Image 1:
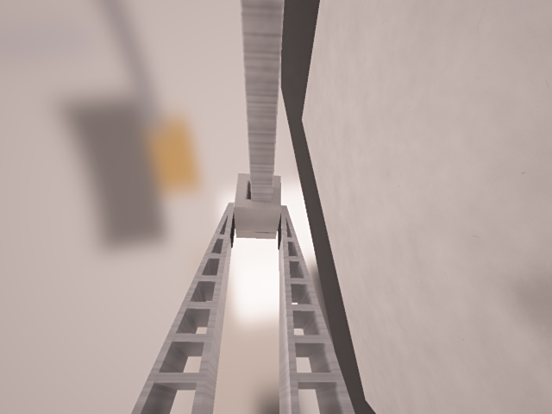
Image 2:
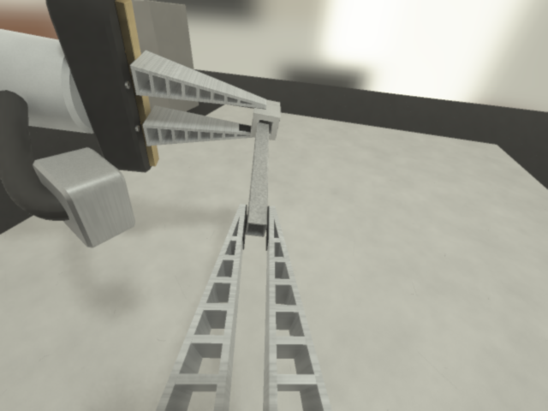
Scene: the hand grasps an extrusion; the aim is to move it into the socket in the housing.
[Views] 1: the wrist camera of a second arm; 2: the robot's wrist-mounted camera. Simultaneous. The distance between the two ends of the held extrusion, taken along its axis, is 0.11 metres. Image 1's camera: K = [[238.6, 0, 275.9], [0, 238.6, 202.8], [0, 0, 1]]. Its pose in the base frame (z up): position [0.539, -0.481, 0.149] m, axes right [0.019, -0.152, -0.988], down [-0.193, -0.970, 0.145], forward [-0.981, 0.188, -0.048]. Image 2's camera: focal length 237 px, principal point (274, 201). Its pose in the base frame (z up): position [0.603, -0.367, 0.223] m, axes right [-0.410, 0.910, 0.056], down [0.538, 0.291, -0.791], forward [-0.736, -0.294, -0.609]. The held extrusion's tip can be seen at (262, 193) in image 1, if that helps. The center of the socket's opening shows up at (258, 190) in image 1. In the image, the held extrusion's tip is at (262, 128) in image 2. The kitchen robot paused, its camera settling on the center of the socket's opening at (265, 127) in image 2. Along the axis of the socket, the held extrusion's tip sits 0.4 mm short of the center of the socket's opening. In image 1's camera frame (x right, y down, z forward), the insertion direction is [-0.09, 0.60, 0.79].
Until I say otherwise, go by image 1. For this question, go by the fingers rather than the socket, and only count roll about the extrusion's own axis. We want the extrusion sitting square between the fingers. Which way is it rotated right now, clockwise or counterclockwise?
Right now it's rotated clockwise, by 6°.
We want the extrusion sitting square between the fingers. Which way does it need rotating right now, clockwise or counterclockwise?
It needs rotating counterclockwise, by 6°.
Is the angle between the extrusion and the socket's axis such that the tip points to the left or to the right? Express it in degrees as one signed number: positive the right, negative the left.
3
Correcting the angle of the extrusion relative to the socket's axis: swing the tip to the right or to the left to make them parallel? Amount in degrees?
left, 3°
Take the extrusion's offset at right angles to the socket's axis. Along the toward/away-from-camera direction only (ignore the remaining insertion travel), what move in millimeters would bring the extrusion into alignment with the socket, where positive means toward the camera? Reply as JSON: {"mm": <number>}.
{"mm": -2}
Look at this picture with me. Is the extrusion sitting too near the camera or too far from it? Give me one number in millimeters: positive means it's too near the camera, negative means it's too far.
+2 mm
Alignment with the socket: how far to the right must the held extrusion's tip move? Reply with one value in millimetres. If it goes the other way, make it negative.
-2
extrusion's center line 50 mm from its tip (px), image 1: (262, 93)
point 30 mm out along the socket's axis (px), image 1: (261, 140)
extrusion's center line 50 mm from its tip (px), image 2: (260, 162)
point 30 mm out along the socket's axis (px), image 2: (264, 147)
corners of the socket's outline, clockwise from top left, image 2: (259, 119), (272, 122), (270, 134), (257, 132)
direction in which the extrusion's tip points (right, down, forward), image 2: [-0.01, -0.69, 0.73]
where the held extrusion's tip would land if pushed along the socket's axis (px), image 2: (262, 128)
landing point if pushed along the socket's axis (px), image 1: (262, 193)
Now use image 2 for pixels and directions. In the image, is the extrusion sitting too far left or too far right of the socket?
Left
